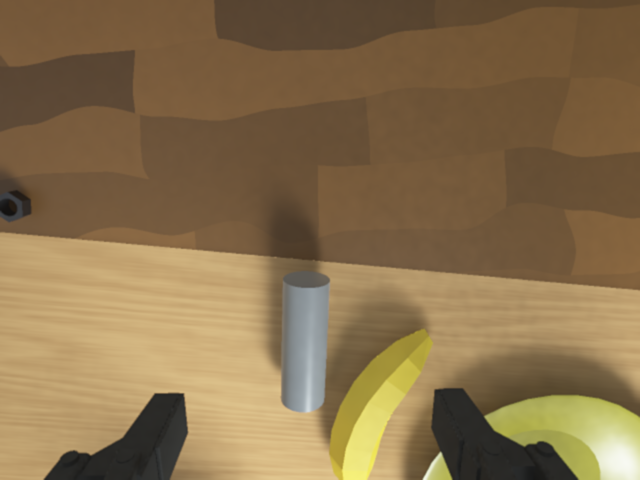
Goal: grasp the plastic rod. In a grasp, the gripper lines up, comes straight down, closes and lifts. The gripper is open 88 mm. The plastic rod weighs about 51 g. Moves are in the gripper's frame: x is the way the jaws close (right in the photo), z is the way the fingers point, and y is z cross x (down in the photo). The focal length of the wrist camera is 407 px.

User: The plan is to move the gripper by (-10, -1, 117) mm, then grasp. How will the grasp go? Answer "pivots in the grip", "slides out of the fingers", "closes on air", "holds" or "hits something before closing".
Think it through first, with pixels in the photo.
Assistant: Open fingertips: (223, 286) and (362, 285)
Their height above the table: 9 mm
Way in: clear.
The fingers overlap it by 20 mm from their tips.
Width at the pads: 29 mm
Once gripped, the pads press on it head-on.
Weight: about 51 g
Center of mass: (304, 341), 38 mm horizontally from the middle of where it's gripped
The pads can hold that.
Answer: holds
